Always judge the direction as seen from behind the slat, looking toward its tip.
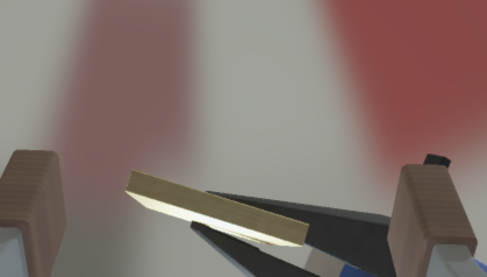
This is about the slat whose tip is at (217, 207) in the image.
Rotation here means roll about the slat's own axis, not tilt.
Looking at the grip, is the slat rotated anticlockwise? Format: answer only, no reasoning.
No
